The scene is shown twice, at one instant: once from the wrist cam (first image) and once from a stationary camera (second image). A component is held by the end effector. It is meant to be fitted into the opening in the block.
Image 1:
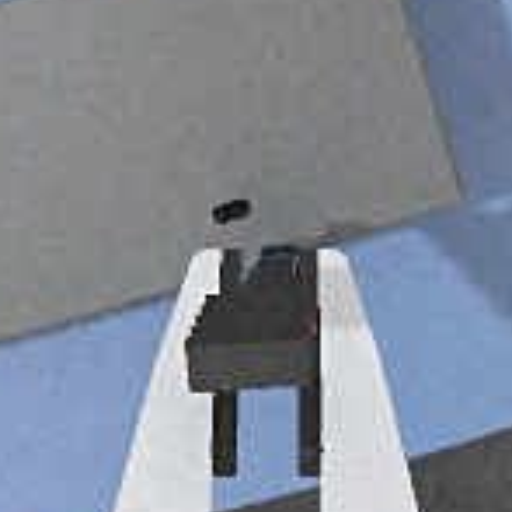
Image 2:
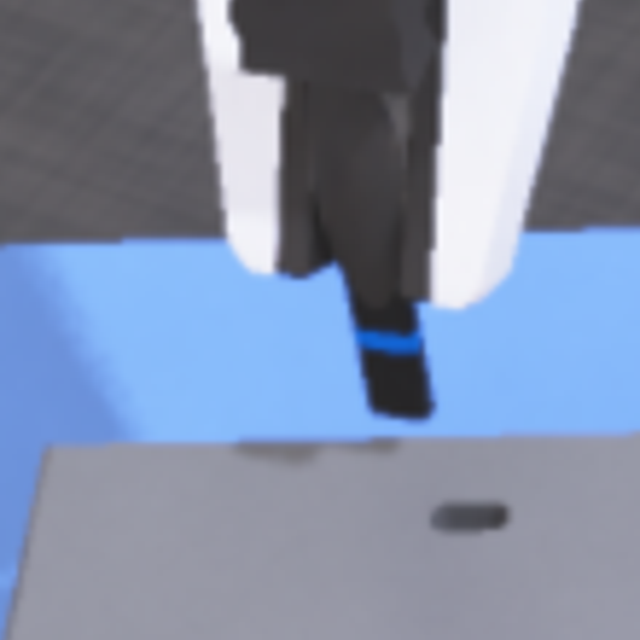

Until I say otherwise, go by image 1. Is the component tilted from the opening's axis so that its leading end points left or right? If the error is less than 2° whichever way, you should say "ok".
ok

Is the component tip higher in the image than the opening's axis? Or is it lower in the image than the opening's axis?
Lower

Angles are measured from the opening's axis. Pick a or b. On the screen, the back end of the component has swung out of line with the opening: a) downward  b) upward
b

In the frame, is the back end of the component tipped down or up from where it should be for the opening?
up

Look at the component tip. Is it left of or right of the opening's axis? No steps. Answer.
Right
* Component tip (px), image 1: (278, 252)
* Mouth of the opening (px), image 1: (231, 211)
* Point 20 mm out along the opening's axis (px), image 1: (220, 246)
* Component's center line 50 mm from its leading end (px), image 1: (249, 357)
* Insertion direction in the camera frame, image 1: [0.03, -0.08, 1.00]
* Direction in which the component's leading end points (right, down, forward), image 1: [0.05, -0.05, 1.00]
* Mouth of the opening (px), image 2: (470, 516)
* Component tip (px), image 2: (402, 409)
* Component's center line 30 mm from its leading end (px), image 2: (342, 89)
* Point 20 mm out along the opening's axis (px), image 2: (431, 300)
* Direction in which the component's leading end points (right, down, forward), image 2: [0.08, 0.73, 0.68]
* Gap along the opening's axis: 4.1 mm
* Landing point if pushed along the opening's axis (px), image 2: (410, 452)
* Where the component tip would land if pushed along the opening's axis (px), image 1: (279, 244)

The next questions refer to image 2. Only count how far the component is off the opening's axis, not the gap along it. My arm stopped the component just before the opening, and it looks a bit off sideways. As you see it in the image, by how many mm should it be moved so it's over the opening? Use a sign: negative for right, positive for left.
-3.2 mm

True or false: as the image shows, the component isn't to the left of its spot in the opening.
False
